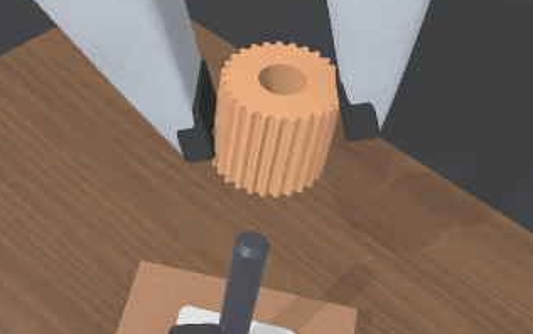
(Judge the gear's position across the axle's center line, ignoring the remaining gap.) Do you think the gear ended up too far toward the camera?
No
